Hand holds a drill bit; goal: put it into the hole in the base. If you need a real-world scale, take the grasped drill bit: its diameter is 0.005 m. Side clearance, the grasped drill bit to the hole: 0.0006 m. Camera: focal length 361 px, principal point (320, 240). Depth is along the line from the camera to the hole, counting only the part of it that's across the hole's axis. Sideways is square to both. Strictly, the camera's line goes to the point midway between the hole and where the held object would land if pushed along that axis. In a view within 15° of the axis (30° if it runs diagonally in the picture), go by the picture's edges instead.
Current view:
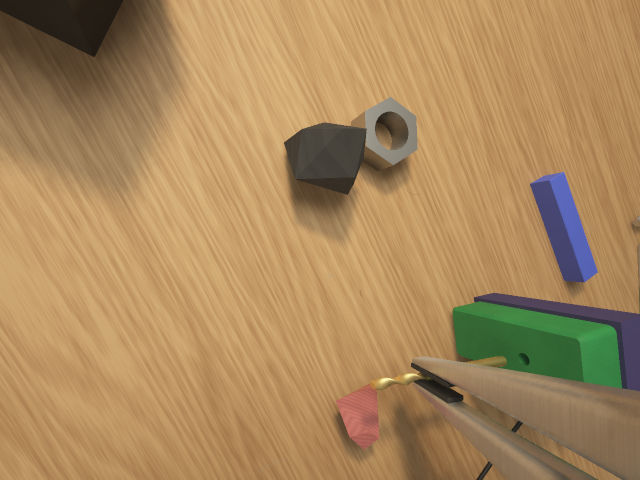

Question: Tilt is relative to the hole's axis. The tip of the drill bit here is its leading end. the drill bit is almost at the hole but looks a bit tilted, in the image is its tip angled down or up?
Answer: its tip is angled down.
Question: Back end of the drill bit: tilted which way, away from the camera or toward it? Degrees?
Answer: Toward the camera, 4°
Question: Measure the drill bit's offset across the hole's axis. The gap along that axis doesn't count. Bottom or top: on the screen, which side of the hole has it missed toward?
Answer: top
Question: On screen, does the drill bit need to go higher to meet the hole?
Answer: No
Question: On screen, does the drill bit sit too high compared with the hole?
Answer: Yes
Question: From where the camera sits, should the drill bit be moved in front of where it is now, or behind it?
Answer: in front
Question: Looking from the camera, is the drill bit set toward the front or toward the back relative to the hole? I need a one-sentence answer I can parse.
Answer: It is set toward the back.
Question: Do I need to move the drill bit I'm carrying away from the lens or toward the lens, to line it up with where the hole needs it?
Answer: I need to move it toward the lens.
